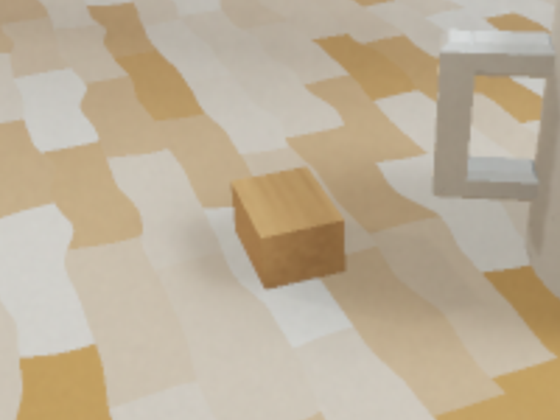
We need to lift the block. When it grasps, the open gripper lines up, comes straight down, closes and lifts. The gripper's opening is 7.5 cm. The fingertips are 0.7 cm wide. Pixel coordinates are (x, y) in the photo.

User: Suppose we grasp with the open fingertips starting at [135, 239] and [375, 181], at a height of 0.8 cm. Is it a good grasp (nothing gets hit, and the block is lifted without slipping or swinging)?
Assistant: Yes
